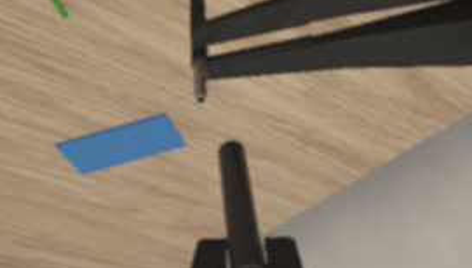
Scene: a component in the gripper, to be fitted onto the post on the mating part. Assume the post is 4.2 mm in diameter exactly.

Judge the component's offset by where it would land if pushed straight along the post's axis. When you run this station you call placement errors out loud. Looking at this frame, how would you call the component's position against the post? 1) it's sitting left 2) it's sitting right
2
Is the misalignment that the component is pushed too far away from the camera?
Yes
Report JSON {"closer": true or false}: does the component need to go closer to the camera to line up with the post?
{"closer": true}
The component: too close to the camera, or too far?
Too far
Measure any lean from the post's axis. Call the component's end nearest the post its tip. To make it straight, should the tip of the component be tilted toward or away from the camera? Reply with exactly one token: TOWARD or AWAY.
TOWARD
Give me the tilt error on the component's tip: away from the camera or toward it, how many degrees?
Away from the camera, 4°
